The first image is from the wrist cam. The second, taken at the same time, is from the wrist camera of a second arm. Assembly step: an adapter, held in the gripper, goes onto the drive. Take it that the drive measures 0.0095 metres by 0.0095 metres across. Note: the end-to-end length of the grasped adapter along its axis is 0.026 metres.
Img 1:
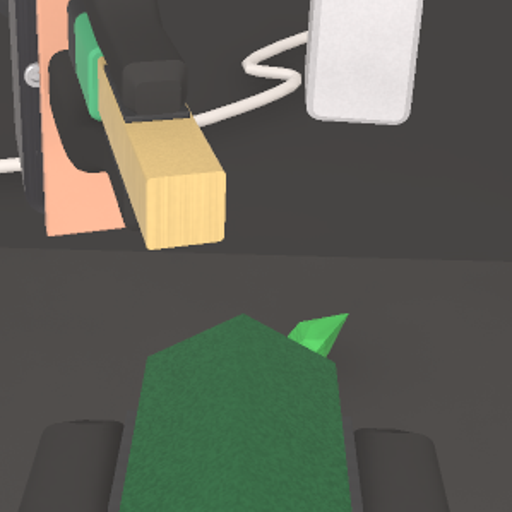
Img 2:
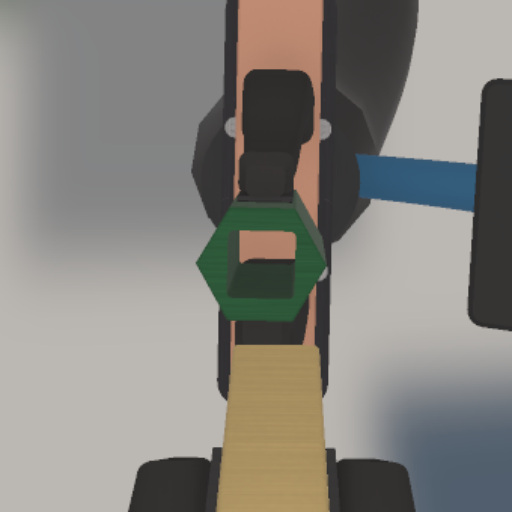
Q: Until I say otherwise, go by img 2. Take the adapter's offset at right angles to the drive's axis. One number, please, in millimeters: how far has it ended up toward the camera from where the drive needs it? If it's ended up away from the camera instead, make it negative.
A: -2.0 mm

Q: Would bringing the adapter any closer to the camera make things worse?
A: No

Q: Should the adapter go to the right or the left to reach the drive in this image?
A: The right

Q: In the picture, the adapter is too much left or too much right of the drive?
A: Too much left

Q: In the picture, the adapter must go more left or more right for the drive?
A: More right

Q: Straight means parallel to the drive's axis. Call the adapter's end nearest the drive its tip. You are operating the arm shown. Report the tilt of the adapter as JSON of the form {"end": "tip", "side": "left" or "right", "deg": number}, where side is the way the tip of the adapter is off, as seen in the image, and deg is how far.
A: {"end": "tip", "side": "left", "deg": 2}

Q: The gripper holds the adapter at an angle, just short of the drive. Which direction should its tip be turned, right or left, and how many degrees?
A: Right, 2 degrees

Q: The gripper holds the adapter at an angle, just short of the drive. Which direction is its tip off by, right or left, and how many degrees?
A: Left, 2 degrees

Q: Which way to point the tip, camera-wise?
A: Away from the camera.
